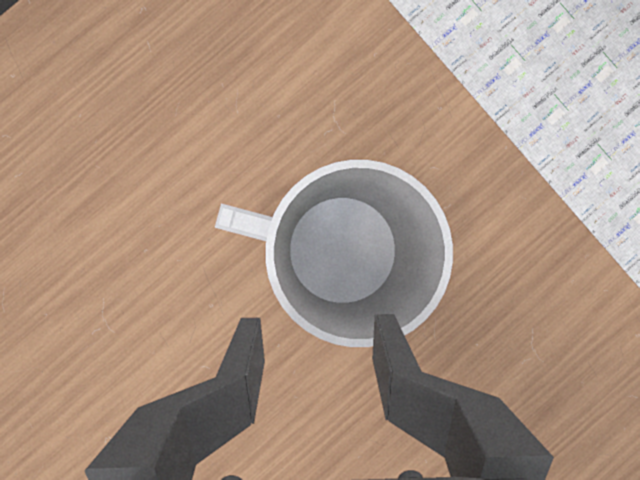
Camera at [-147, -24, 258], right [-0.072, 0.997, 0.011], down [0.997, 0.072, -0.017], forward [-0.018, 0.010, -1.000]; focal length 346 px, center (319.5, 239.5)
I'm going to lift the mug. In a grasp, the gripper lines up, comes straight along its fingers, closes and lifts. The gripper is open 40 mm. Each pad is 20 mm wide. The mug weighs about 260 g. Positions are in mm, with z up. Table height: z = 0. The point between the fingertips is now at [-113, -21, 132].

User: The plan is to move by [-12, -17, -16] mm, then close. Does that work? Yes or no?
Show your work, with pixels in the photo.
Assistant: Open fingertips: [229, 296] and [327, 293]
Their height above the table: 116 mm
Way in: clear.
Between the pads: nothing. They close 10 mm short of it.
Answer: No

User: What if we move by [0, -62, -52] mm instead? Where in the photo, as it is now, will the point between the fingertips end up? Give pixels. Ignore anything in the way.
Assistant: [195, 303]

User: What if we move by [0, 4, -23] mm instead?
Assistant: [327, 324]

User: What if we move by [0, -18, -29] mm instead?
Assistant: [276, 318]

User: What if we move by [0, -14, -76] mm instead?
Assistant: [294, 302]
